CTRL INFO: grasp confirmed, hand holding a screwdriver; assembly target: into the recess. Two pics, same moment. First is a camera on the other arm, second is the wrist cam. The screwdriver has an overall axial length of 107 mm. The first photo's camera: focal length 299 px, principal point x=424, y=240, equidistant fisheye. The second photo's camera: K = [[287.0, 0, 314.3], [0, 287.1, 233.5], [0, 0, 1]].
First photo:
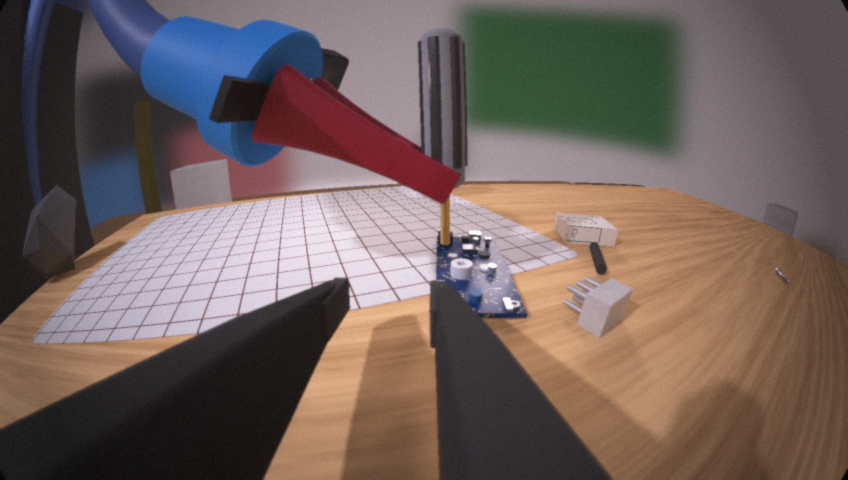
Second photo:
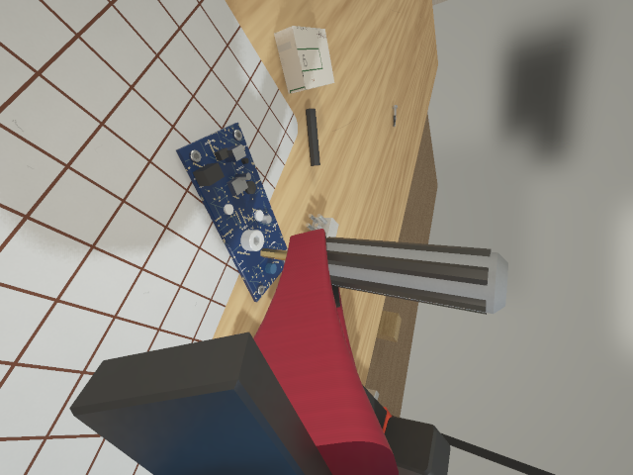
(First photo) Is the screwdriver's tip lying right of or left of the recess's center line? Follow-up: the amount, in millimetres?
9.4 mm left
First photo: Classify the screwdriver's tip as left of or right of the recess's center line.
left
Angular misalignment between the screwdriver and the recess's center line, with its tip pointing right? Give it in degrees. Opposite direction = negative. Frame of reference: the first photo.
3
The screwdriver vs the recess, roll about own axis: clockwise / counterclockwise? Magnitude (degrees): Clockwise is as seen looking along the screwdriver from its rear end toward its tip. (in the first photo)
Unclear from this view: probably between 22° clockwise and 8° counterclockwise. A closer look or another angle would help.
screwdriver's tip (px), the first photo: x=445, y=243
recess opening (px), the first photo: x=462, y=263
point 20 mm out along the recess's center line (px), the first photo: x=464, y=227
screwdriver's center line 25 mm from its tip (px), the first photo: x=445, y=196
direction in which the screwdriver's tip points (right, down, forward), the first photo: [0.03, 0.93, 0.36]
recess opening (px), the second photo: x=257, y=240
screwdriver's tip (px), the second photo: x=262, y=252
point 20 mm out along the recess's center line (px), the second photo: x=285, y=242
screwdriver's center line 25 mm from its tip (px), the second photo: x=301, y=257
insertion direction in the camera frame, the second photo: [-0.86, -0.04, 0.52]
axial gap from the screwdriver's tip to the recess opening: 11.0 mm
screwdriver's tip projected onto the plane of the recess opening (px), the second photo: x=247, y=251
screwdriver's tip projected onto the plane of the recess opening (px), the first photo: x=444, y=262
